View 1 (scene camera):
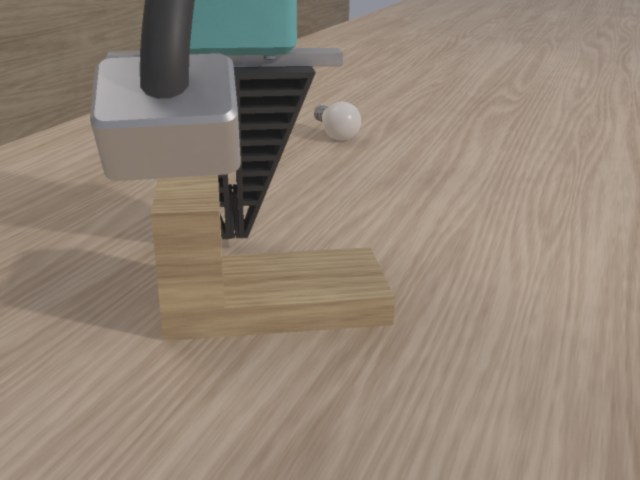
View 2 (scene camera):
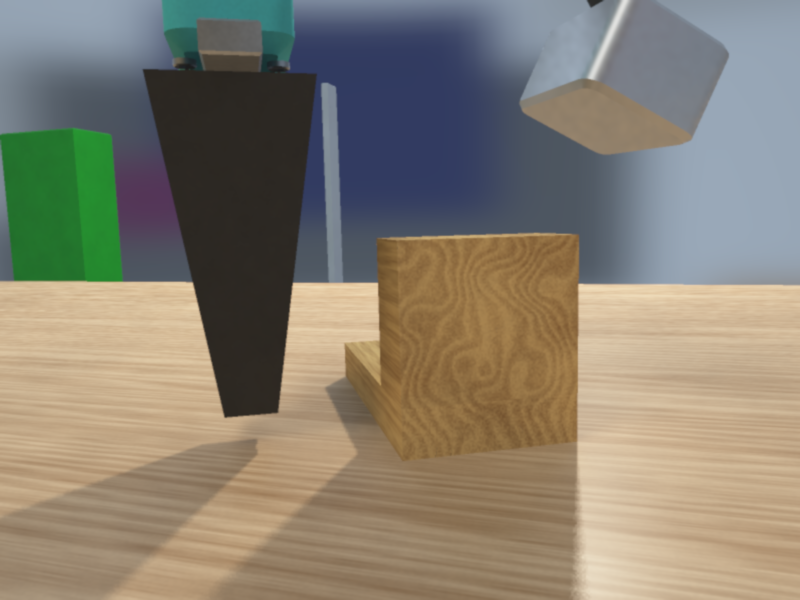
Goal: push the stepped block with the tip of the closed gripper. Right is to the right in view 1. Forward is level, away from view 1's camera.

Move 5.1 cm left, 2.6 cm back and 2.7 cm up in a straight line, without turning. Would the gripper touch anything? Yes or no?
No
